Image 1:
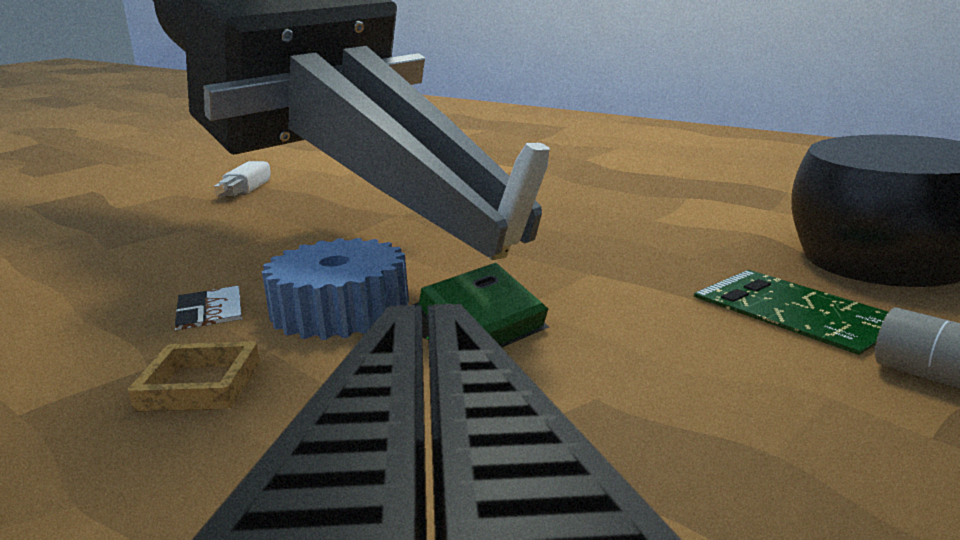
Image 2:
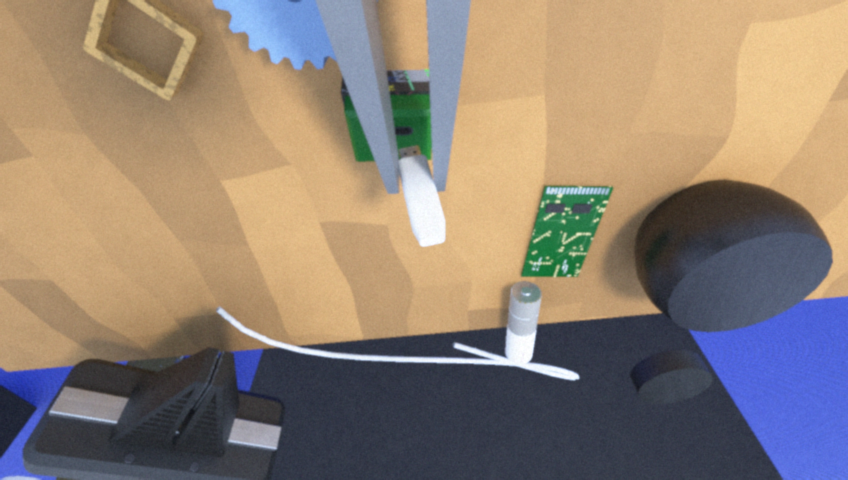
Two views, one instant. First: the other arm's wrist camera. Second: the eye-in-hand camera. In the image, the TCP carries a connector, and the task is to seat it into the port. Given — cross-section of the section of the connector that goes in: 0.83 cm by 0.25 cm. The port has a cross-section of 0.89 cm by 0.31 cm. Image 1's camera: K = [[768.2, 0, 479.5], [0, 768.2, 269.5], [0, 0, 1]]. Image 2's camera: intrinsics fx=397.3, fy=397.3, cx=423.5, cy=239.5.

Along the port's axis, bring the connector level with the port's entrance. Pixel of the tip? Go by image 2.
(408, 130)

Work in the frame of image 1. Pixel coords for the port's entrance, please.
(485, 281)

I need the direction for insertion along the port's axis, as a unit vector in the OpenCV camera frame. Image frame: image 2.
[-0.02, -0.87, 0.48]

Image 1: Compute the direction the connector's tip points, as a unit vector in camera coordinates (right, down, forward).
[-0.30, 0.84, 0.46]

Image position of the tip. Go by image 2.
(408, 148)

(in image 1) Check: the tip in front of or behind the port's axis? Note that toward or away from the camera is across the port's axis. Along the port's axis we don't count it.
Behind

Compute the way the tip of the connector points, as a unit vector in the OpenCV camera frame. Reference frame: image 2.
[-0.21, -0.84, 0.50]

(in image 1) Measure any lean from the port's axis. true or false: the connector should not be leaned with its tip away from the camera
false

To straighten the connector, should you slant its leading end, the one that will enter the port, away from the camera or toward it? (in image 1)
away

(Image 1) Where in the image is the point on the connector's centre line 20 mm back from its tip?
(515, 207)

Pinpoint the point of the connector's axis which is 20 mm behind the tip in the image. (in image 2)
(418, 188)

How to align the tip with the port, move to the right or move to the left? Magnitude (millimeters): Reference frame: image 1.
2.3 mm left

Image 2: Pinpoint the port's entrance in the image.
(400, 131)

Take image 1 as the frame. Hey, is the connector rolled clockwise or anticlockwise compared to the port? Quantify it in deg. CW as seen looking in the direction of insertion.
2 degrees anticlockwise

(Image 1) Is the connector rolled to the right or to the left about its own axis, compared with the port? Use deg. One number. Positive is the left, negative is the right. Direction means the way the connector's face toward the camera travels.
-2

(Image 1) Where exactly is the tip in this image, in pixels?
(497, 257)

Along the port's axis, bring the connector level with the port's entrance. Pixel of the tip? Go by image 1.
(492, 279)

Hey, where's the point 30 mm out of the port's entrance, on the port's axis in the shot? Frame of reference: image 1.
(501, 211)

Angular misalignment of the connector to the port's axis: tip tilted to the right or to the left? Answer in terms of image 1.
Left

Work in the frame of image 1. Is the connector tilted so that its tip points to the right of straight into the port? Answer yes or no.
no

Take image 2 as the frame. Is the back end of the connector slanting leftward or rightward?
It slants rightward.

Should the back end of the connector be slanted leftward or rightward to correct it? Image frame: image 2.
It should be slanted leftward.

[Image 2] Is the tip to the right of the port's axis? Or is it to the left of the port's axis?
Right

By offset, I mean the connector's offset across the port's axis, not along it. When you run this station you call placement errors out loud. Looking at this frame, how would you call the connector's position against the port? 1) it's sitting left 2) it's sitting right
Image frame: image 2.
2
